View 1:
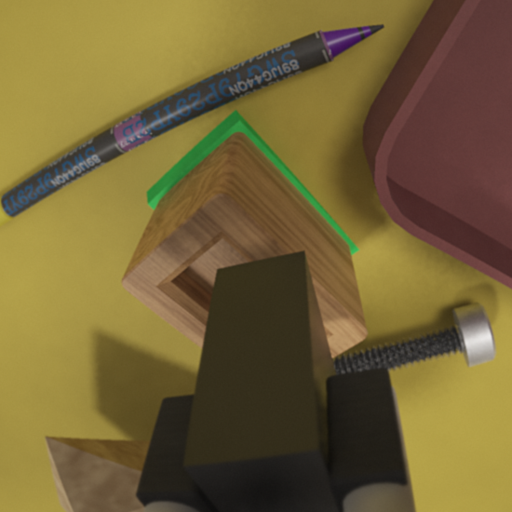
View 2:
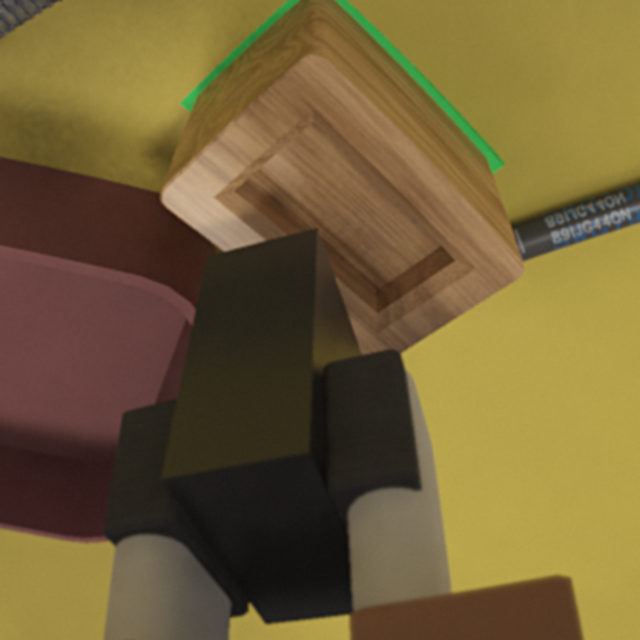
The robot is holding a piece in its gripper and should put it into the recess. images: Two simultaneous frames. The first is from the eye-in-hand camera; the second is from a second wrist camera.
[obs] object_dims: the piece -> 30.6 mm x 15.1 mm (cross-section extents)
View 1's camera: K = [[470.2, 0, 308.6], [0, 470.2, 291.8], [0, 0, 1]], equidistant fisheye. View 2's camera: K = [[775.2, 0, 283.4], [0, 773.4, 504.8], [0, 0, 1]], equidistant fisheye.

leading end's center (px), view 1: x=282, y=327
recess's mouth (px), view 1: x=247, y=311
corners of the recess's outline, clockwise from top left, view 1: x=168, y=287, x=221, y=243, x=321, y=333, x=268, y=366
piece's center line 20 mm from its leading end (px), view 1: x=282, y=413
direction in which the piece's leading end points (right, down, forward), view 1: [-0.05, -0.60, 0.80]
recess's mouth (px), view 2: x=348, y=231
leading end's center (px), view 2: x=297, y=327
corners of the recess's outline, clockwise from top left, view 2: x=232, y=197, x=313, y=127, x=457, y=267, x=378, y=321
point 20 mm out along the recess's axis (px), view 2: x=350, y=313
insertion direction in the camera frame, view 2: [0.05, -0.79, 0.61]
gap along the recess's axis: 13 mm
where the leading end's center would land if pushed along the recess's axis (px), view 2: x=300, y=273
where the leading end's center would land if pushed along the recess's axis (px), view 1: x=282, y=283
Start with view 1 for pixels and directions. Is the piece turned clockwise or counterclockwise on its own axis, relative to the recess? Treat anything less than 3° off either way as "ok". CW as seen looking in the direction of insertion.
clockwise
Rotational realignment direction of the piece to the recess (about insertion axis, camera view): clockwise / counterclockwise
counterclockwise
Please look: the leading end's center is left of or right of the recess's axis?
right
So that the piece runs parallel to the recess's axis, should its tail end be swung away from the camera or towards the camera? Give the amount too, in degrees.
1° away
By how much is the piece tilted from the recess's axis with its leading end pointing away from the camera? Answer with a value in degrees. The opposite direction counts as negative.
1
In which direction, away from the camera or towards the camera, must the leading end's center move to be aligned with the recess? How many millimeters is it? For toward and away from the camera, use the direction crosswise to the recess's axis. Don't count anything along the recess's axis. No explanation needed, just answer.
8 mm away
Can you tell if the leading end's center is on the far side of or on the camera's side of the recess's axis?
camera's side
